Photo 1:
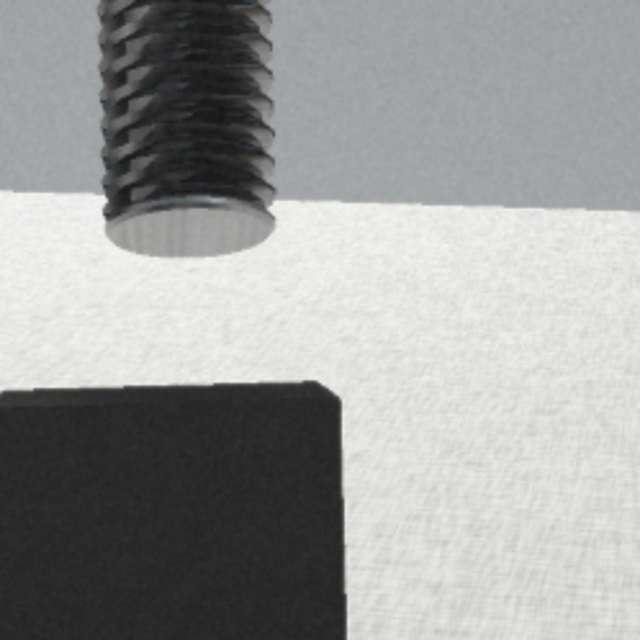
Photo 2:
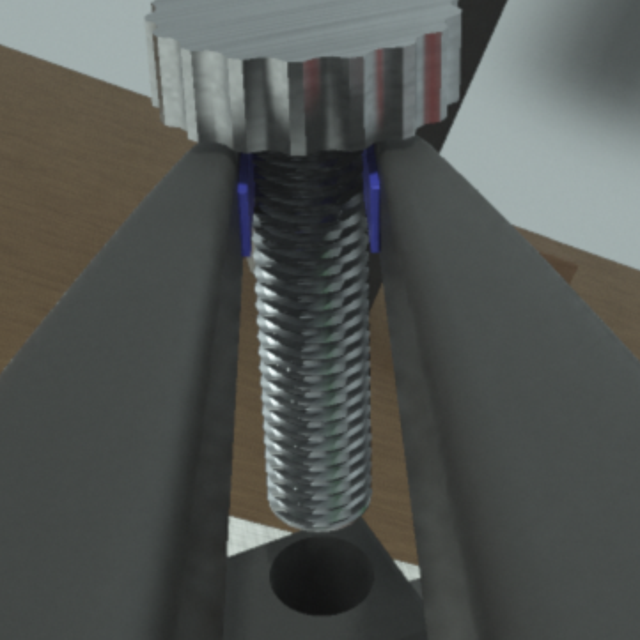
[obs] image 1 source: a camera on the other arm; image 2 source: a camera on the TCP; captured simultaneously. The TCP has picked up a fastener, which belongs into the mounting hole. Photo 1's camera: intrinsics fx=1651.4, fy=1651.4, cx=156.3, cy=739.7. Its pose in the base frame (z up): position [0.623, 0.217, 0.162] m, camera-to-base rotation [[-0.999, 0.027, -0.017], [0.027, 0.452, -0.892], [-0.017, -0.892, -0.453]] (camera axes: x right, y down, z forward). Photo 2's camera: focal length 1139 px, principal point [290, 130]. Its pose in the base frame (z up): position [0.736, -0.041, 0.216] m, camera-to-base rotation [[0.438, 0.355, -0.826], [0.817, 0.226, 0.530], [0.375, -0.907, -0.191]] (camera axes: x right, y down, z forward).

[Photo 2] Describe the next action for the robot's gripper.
It's lined up and straight, so push it straight in.
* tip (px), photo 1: [190, 234]
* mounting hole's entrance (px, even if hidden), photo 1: [194, 408]
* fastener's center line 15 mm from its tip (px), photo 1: [186, 67]
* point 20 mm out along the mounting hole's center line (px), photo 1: [188, 185]
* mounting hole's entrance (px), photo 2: [321, 574]
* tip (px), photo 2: [319, 496]
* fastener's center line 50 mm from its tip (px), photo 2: [309, 200]
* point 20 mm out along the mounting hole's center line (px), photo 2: [318, 473]
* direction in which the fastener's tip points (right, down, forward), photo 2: [0.04, 0.91, 0.41]
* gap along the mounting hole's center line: 15.5 mm
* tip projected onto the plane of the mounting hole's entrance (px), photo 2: [321, 574]
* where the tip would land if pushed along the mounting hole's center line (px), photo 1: [194, 408]
